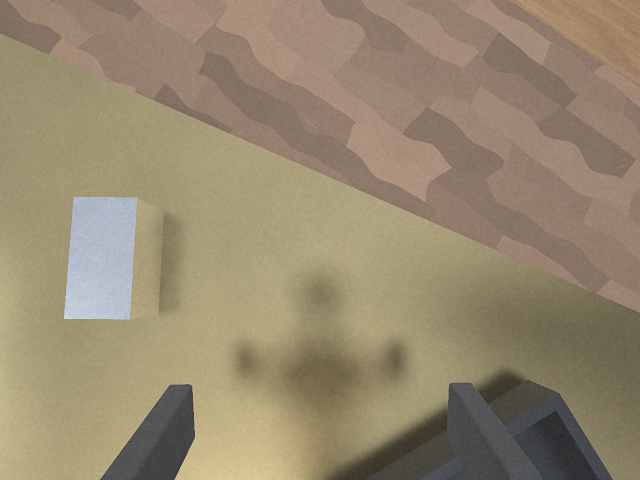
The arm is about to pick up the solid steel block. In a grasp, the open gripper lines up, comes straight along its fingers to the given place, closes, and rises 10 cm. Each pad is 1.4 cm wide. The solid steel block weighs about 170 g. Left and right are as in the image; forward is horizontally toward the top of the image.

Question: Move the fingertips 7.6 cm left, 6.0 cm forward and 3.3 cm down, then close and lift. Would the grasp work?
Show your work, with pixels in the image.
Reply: Open fingertips: (23, 218) and (210, 217)
Their height above the table: 1.0 cm
Way in: clear.
The fingers overlap it by 1.7 cm from their tips.
Width at the pads: 2.1 cm
Once gripped, the pads press on it head-on.
Weight: about 170 g
Center of mass: (118, 259)
The pads can hold that.
Answer: Yes

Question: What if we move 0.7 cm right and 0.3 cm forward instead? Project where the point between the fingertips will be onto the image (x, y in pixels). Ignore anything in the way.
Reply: (344, 399)
